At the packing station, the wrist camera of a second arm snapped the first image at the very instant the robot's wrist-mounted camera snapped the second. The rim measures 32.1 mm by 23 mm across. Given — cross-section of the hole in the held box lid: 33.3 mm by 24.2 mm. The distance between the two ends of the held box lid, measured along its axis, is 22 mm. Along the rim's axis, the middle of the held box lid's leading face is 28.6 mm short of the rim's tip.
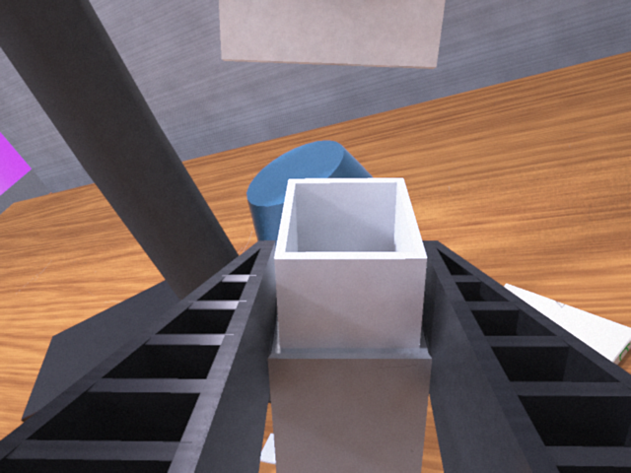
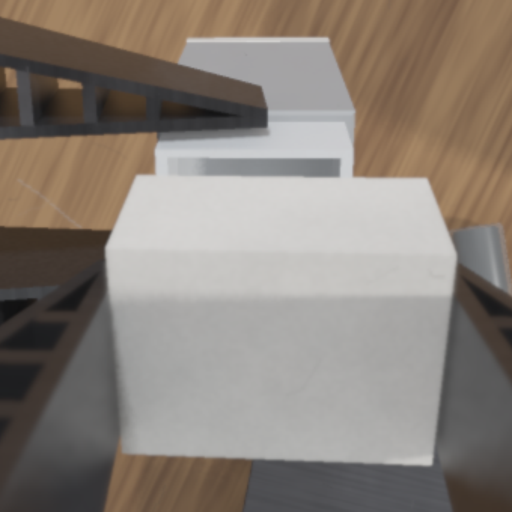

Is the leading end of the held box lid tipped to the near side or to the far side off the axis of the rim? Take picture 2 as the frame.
near side

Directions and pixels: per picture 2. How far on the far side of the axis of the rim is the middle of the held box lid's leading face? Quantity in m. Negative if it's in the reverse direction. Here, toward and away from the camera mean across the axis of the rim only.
-0.0030

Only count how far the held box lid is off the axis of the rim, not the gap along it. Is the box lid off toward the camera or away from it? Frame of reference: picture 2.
toward

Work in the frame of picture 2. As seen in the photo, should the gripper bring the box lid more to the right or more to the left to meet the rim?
It should bring it more to the left.

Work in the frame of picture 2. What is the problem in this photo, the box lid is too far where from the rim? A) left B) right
B

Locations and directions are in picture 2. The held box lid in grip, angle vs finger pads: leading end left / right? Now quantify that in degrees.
right, 1 degree

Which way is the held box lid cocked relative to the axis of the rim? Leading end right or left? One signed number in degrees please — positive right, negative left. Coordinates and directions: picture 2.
1

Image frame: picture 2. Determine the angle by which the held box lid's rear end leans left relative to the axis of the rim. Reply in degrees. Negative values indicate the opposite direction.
1

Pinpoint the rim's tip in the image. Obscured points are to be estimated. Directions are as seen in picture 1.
(347, 212)

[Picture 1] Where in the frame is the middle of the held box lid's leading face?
(329, 39)

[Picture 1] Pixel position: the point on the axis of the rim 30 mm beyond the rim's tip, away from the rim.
(349, 33)

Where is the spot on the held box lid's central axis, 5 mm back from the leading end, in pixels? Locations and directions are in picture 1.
(330, 5)

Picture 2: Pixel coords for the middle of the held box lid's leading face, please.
(278, 272)

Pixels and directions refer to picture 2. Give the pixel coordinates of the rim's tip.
(253, 215)

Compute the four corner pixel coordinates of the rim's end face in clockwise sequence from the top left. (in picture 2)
(155, 149), (353, 149), (346, 278), (160, 276)

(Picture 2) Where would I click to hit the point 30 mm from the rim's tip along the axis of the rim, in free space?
(250, 296)

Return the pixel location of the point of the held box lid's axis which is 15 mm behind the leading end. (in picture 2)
(277, 330)

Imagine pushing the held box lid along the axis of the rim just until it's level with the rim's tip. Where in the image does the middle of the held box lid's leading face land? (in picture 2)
(275, 198)

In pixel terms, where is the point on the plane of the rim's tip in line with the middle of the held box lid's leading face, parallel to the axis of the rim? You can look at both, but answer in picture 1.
(330, 204)
